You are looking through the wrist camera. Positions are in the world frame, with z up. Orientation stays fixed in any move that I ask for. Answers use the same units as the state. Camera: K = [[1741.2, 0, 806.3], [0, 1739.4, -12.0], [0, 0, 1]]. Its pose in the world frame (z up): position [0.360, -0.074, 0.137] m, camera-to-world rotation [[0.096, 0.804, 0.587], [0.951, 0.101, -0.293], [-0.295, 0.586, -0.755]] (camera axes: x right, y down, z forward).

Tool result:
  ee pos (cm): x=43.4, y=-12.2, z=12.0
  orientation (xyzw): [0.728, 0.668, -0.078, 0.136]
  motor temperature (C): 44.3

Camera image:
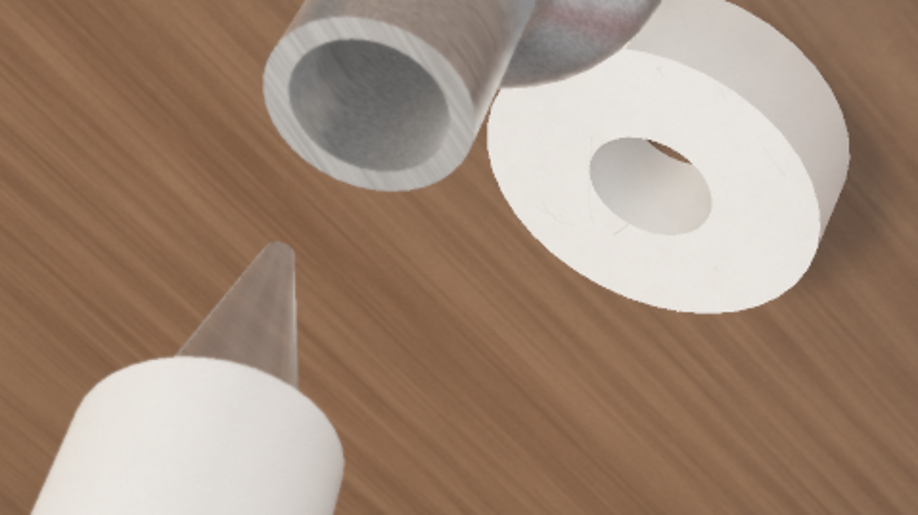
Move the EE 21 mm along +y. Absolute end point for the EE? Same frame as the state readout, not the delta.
x=43.4, y=-10.1, z=12.0
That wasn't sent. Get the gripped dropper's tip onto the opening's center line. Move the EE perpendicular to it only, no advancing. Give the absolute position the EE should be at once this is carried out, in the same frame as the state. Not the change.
x=42.7, y=-11.7, z=11.9
